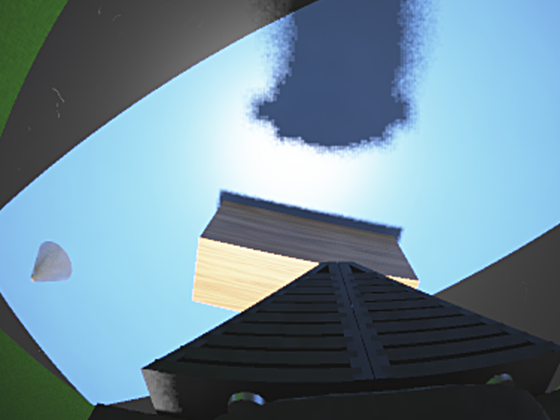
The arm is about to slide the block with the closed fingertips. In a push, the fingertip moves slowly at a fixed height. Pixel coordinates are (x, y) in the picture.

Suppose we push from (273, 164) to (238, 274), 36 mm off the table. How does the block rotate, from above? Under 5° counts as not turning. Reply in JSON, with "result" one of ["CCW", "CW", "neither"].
{"result": "CCW"}
